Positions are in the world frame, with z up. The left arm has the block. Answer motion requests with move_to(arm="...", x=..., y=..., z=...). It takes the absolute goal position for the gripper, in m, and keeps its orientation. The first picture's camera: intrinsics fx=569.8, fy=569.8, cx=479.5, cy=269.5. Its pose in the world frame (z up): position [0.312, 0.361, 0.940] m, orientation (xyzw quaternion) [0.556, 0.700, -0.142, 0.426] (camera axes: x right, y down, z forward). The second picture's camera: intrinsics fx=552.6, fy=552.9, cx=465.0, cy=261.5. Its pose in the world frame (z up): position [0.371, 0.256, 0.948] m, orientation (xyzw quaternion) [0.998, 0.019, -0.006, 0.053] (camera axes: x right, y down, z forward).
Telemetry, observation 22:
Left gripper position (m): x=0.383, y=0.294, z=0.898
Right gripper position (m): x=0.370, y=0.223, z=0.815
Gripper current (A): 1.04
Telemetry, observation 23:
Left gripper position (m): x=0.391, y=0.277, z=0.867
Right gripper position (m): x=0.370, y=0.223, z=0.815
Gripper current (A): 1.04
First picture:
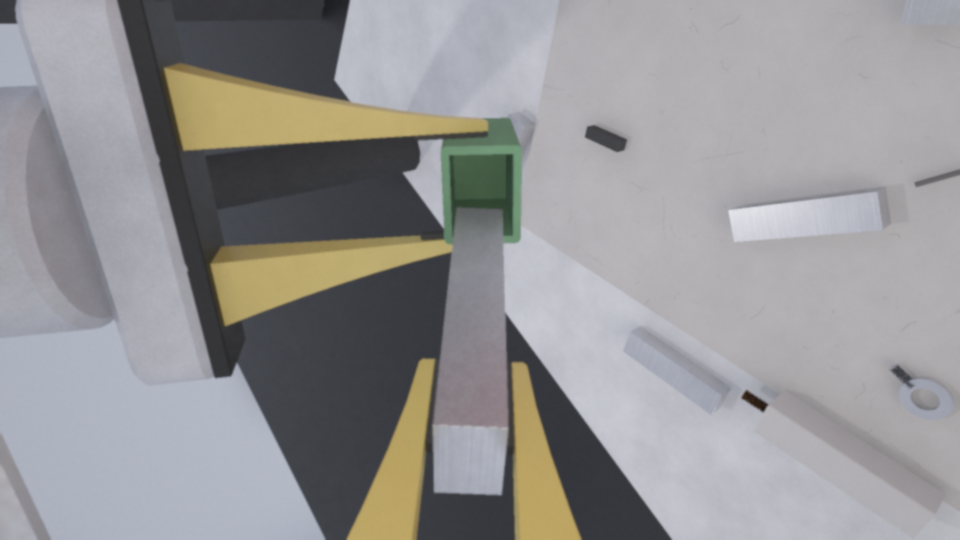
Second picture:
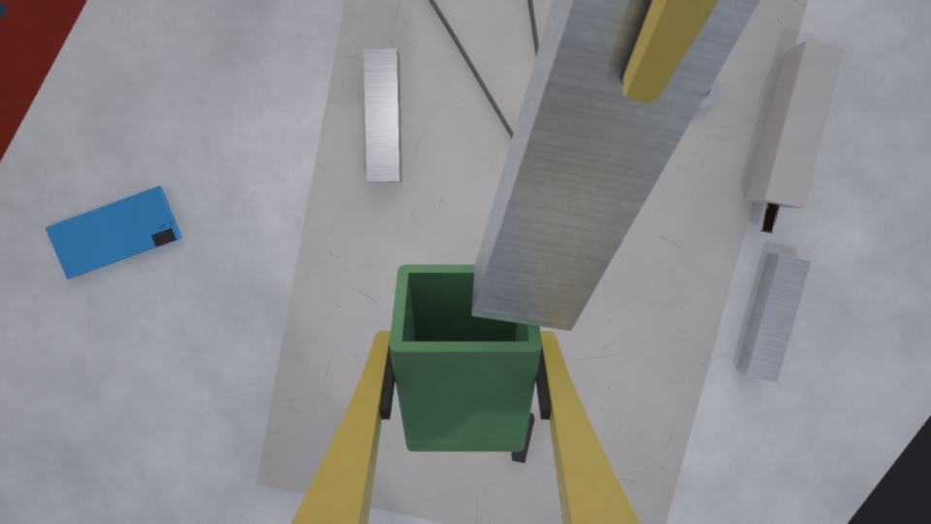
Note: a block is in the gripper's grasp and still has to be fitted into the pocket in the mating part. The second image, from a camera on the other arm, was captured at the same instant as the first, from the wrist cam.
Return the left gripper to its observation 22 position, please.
move_to(arm="left", x=0.383, y=0.294, z=0.898)
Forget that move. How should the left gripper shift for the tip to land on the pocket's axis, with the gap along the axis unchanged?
move_to(arm="left", x=0.379, y=0.277, z=0.866)
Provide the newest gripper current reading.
1.04 A
